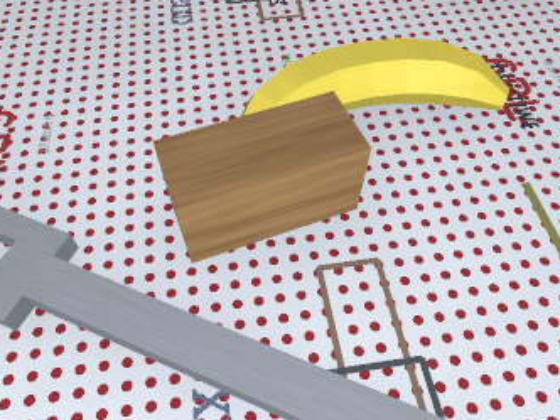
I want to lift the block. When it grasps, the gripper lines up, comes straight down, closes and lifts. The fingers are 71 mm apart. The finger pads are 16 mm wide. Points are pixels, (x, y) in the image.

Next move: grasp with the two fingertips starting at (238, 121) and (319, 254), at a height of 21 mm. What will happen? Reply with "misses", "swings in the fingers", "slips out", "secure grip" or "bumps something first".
secure grip
